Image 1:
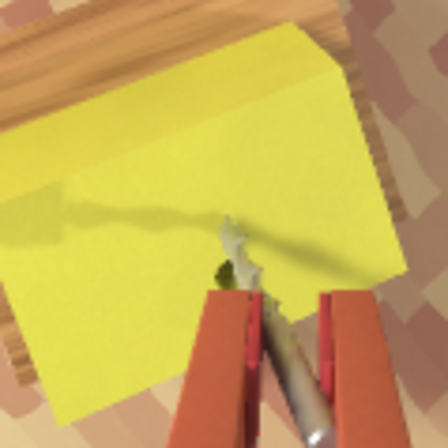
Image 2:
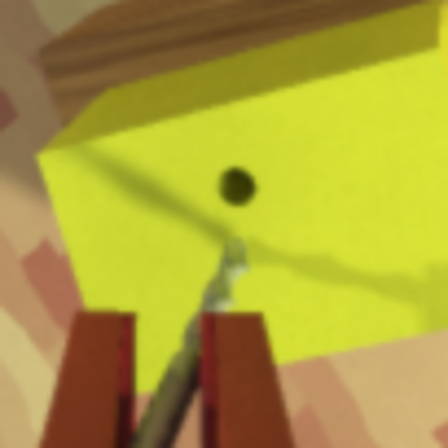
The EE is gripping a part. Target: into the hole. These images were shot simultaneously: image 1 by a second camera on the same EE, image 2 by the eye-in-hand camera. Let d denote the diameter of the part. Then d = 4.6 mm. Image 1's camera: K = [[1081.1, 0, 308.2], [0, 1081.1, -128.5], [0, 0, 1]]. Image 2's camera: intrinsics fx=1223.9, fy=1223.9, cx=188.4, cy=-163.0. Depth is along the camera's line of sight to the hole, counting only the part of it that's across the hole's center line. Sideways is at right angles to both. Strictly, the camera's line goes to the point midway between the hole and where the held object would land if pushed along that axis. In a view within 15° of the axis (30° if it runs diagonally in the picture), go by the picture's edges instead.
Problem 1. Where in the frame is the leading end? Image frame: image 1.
(229, 227)
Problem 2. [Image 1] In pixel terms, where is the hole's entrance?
(232, 275)
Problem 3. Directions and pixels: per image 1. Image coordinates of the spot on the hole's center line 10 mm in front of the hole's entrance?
(243, 302)
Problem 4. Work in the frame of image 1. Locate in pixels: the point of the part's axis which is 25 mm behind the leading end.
(258, 294)
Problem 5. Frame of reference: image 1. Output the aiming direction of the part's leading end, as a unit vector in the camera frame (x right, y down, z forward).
[-0.25, -0.08, 0.97]
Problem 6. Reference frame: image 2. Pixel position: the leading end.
(240, 251)
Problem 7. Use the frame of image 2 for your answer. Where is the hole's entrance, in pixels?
(236, 187)
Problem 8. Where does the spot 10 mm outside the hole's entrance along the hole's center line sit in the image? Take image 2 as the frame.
(223, 211)
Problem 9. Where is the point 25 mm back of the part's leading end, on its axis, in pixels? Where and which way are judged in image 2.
(205, 328)
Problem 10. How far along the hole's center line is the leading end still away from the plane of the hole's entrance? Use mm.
2 mm
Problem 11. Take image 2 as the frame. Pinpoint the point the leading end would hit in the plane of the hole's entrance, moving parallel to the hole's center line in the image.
(242, 247)
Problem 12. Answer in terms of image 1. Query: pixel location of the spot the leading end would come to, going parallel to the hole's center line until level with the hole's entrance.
(227, 223)
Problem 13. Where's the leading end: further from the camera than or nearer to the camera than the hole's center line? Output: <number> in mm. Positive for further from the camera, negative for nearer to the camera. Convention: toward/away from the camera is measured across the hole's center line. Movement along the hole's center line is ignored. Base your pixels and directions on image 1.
-9
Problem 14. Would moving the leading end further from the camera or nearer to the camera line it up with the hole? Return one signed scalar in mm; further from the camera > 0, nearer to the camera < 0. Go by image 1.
+9
